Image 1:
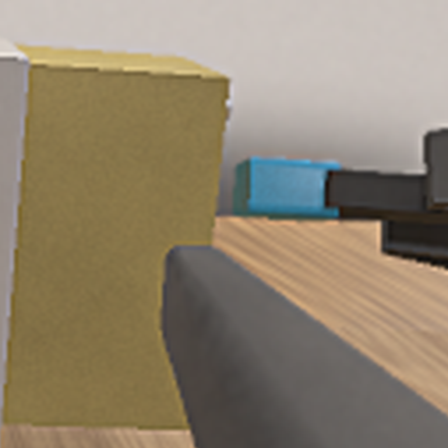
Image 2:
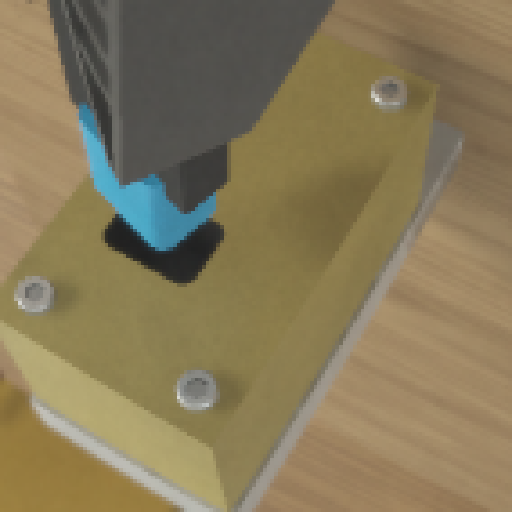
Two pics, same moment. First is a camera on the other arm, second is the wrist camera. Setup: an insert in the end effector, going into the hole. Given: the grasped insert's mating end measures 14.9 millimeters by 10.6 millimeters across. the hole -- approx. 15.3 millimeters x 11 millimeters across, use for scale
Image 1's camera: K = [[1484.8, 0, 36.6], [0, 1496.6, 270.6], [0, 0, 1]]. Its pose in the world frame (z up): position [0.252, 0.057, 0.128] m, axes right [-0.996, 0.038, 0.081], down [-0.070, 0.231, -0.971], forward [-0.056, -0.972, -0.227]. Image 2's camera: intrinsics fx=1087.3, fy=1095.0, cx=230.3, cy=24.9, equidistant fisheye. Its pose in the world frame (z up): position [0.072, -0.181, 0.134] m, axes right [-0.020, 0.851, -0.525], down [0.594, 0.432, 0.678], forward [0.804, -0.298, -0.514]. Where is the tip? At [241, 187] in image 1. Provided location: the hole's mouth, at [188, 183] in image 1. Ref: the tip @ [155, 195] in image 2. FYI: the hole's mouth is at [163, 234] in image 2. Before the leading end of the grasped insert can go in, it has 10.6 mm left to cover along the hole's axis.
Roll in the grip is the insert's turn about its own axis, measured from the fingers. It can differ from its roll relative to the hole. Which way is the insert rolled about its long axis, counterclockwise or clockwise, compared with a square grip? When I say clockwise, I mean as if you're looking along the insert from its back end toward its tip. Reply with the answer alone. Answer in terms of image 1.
counterclockwise
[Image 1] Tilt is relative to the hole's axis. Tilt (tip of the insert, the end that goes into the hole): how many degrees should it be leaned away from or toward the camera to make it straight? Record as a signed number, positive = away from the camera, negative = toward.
-3°
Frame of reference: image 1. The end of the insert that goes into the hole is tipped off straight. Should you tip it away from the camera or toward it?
toward
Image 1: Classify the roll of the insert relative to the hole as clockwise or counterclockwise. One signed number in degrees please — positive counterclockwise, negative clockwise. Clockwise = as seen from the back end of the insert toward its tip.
-16
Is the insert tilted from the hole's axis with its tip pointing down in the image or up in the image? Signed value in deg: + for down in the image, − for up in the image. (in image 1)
-1
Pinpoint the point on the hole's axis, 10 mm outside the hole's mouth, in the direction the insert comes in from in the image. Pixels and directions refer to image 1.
[238, 186]
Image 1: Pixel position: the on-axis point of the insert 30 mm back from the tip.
[393, 197]
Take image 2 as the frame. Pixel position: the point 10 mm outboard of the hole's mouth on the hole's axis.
[154, 198]
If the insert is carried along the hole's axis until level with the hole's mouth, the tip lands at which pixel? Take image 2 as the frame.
[164, 234]
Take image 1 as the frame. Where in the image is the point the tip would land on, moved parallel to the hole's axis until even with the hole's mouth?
[188, 184]
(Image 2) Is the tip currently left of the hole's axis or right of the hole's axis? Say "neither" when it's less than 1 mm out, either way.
neither
